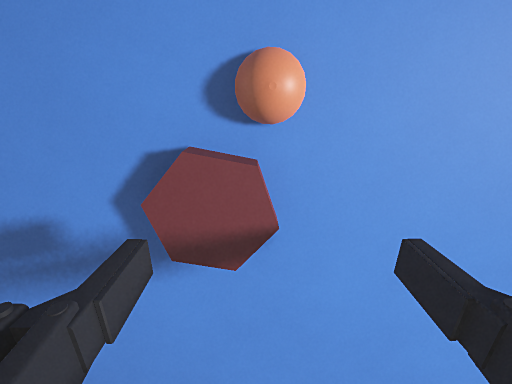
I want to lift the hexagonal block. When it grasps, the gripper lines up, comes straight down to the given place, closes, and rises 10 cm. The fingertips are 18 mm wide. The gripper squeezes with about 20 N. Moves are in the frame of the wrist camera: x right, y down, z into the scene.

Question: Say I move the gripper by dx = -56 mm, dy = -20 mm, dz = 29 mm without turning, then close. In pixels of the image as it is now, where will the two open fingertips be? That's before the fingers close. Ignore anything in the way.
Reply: (73, 206) and (268, 206)

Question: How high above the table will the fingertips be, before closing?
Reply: 7 mm

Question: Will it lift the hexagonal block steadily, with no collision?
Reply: No.

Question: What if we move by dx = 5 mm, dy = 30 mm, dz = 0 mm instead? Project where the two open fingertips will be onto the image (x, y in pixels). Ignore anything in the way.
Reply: (161, 323) and (407, 322)

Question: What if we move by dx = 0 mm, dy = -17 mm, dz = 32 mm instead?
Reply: (175, 212) and (364, 211)

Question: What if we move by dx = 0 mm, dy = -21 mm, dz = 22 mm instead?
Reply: (168, 207) and (373, 207)

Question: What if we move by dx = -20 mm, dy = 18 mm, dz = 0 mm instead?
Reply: (106, 297) and (353, 296)

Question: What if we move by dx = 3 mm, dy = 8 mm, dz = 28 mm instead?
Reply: (178, 257) and (373, 256)
